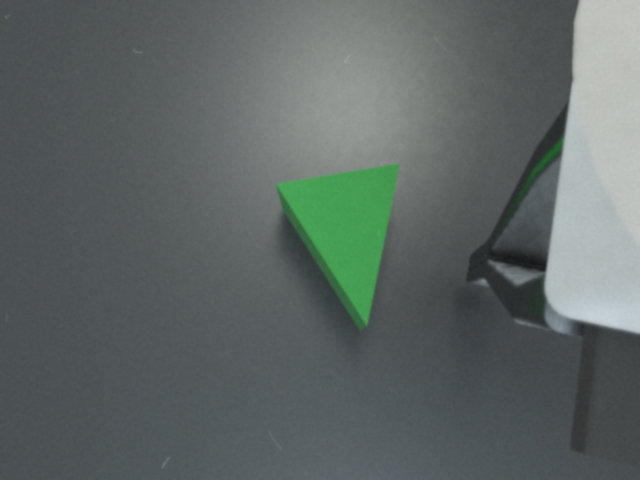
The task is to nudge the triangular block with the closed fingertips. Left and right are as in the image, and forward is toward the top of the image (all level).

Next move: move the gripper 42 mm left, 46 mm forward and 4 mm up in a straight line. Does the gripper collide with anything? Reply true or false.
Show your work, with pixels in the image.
Path of the gripper's tip: (498, 274) to (368, 136)
Height above the table: 19 mm to 23 mm
After 37 mm, a finger hits the triangular block at (392, 184).
Answer: true
